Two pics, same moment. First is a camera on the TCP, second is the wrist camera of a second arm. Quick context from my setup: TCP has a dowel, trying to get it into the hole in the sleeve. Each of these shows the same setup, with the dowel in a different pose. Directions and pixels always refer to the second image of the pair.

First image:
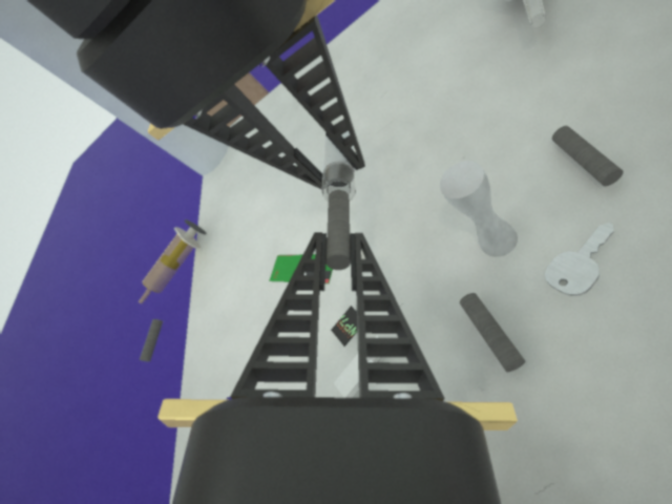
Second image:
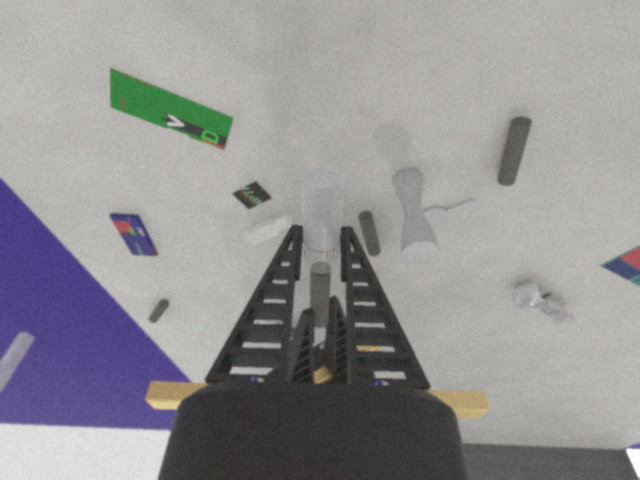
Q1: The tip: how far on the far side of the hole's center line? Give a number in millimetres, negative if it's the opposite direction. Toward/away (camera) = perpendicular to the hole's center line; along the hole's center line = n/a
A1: 0.0
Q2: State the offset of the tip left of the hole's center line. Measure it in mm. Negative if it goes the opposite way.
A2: 0.0
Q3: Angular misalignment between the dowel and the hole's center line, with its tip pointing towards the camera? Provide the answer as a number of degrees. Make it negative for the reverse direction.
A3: 0.0
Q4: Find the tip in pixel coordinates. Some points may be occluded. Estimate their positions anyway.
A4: [320, 268]

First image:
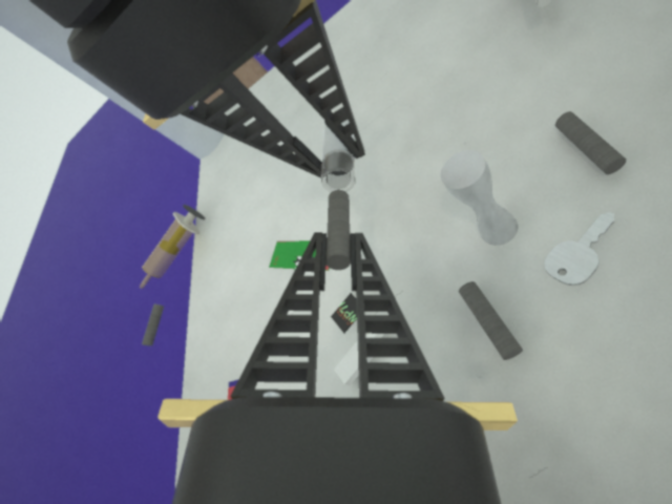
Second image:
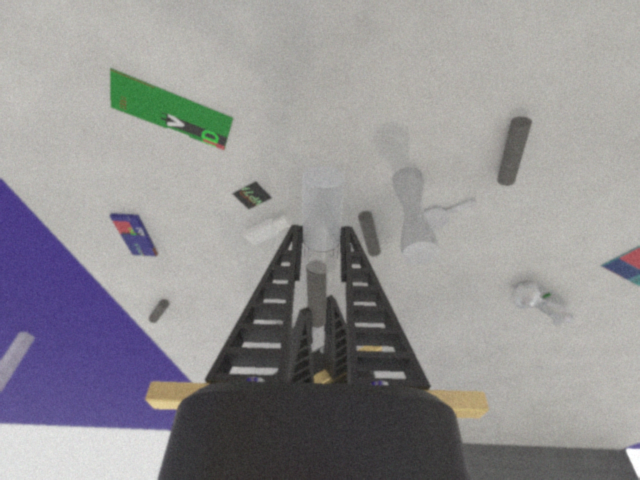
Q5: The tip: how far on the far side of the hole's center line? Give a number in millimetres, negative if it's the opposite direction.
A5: 3.8
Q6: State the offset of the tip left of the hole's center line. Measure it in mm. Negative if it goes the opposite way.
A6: 2.3
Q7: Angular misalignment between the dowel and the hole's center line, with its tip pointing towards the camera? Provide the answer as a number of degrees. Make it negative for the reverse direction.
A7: -2.6
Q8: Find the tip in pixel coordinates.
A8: [316, 266]

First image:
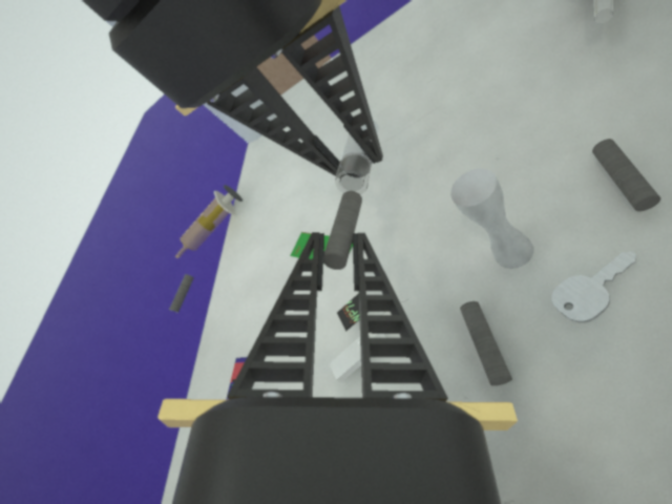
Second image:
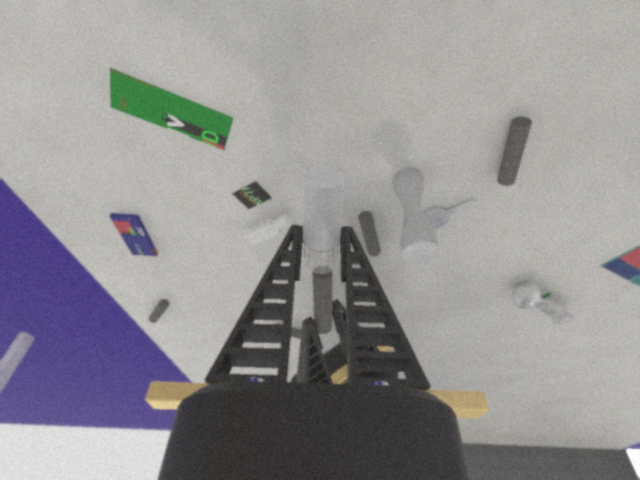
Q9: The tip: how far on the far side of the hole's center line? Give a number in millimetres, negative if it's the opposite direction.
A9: 2.2
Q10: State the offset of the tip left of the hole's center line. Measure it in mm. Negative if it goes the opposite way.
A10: -1.0
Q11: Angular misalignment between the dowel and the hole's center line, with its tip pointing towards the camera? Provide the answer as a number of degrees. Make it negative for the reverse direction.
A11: -4.2
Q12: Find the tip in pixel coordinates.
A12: [322, 272]

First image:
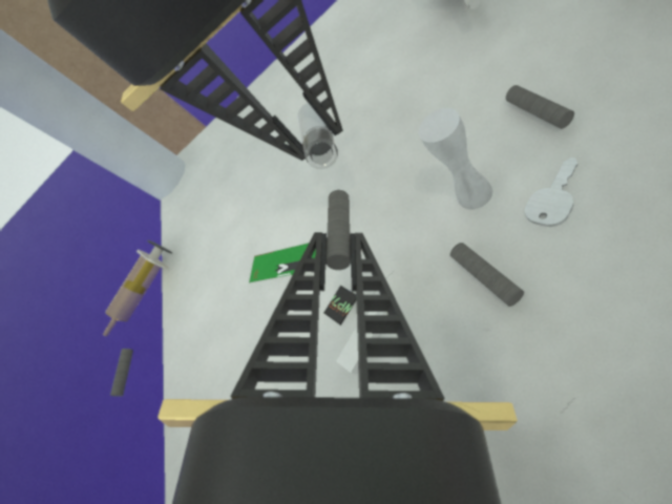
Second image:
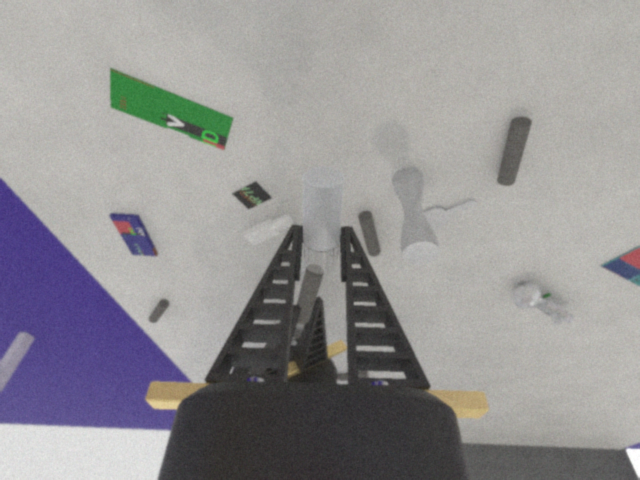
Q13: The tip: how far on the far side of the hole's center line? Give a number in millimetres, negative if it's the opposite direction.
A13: 14.1
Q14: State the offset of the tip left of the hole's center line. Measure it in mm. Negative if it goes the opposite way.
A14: 3.0
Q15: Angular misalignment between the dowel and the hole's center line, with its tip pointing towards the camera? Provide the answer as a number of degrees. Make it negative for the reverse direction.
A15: -1.0
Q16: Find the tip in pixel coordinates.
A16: [315, 270]

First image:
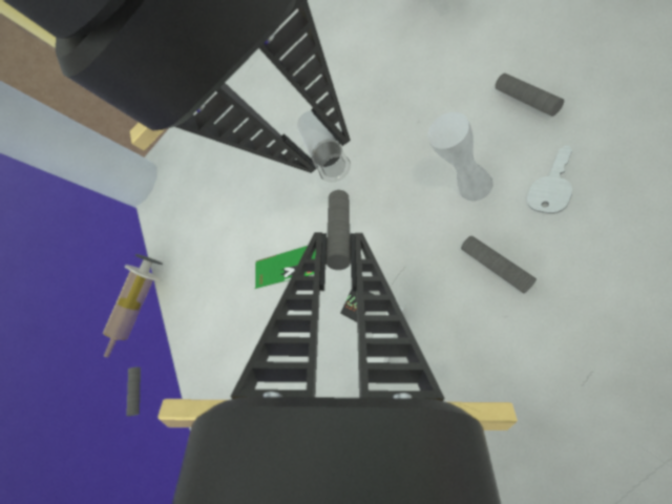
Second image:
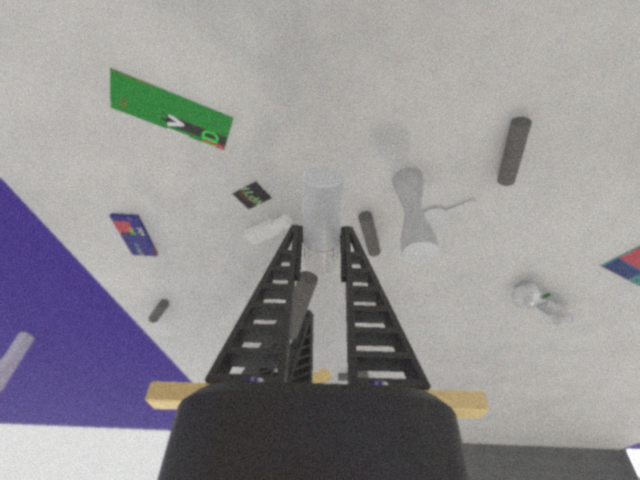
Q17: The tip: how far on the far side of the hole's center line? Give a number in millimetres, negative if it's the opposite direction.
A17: 4.0
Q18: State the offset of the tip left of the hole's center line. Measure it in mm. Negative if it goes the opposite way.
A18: 6.1
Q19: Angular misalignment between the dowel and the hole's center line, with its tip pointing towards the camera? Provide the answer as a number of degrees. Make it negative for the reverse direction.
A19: -9.7
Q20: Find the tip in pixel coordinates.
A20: [308, 277]

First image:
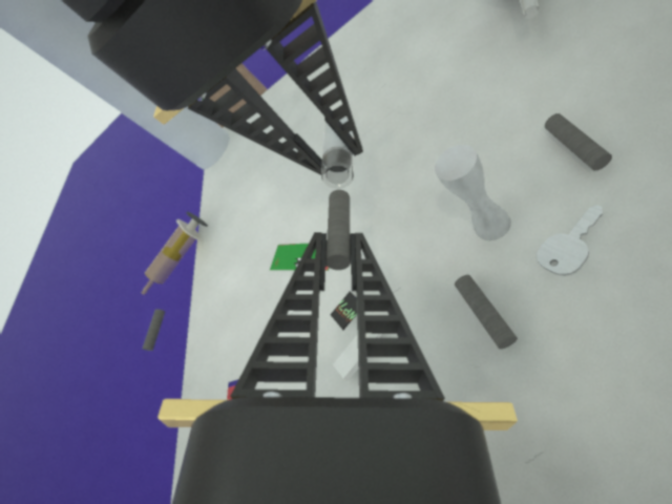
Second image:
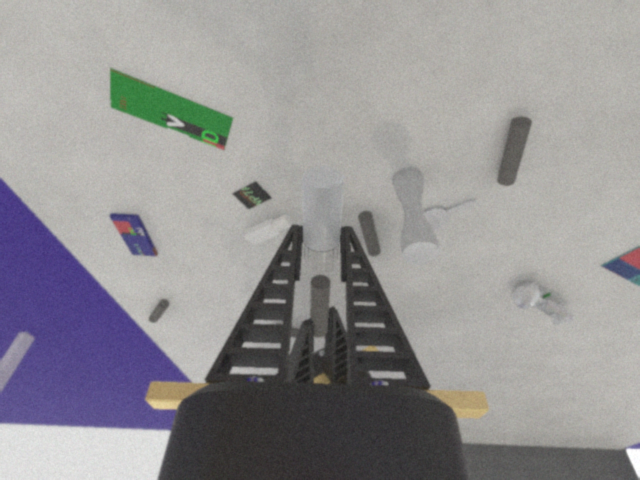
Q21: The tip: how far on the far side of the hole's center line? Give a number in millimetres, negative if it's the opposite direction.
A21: 1.6
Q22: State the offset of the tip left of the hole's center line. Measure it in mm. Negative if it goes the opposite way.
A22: -0.2
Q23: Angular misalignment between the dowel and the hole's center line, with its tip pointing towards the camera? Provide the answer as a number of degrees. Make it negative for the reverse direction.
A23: -0.1
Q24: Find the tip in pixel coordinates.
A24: [320, 281]
